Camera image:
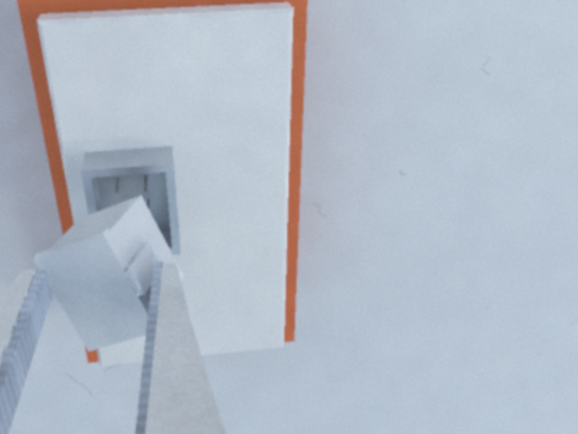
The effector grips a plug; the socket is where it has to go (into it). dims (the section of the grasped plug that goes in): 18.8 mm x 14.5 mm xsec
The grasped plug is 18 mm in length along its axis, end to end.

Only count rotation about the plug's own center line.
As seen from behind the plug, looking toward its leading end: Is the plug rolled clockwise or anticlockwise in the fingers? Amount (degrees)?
24° anticlockwise
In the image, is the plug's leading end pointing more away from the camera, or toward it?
away
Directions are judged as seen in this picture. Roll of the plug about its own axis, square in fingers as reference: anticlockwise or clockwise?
anticlockwise
